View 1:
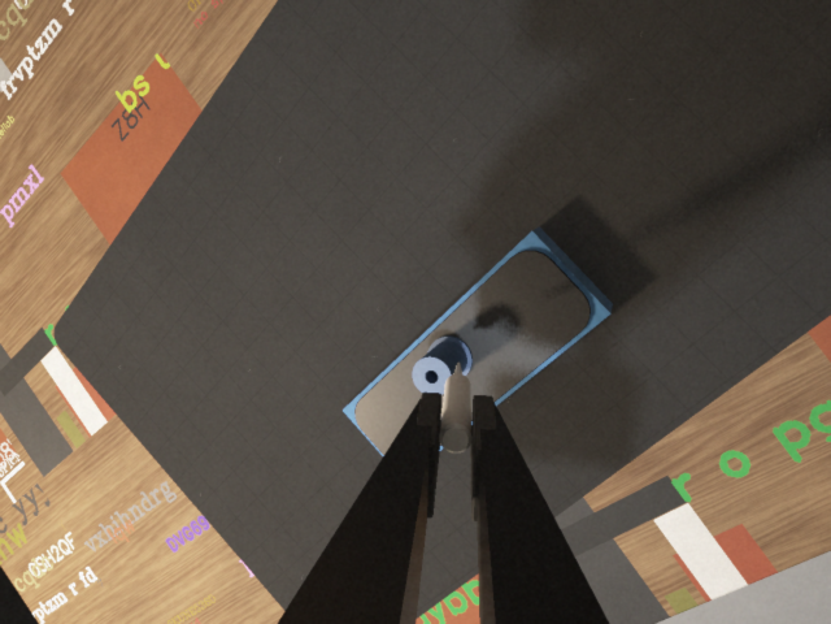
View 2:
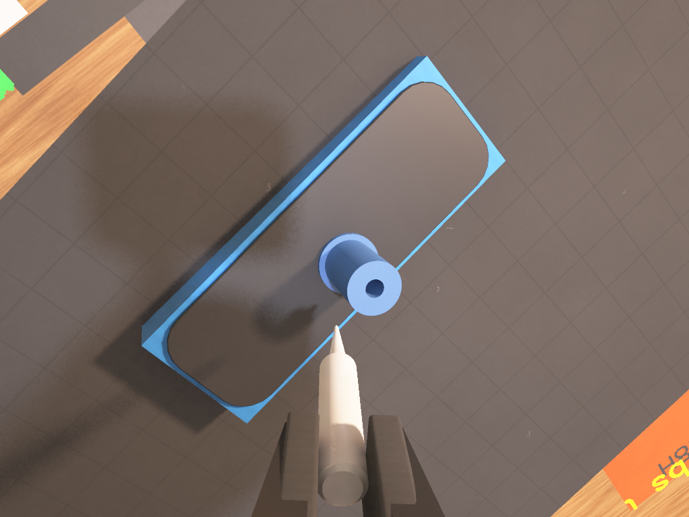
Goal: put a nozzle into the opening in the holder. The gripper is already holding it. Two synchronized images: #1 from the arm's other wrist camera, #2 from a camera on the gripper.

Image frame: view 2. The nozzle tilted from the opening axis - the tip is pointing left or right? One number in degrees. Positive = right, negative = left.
+15
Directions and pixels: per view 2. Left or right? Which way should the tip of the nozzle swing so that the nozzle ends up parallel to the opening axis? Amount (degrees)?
15 degrees left
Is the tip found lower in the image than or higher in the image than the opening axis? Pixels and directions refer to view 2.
lower
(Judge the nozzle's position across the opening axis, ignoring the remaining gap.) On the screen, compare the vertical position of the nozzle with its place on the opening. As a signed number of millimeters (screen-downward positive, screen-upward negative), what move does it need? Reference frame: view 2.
-8.4 mm
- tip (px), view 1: (458, 363)
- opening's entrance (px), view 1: (431, 376)
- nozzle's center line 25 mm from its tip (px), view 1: (457, 385)
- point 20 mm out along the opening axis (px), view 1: (414, 393)
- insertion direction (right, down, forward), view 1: [0.34, -0.21, 0.92]
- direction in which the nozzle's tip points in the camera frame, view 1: [0.09, -0.21, 0.97]
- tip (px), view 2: (336, 327)
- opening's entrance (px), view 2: (374, 288)
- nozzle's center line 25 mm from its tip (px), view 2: (337, 368)
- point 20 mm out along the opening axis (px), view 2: (400, 312)
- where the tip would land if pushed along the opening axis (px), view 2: (331, 320)
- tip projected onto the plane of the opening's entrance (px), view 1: (462, 359)
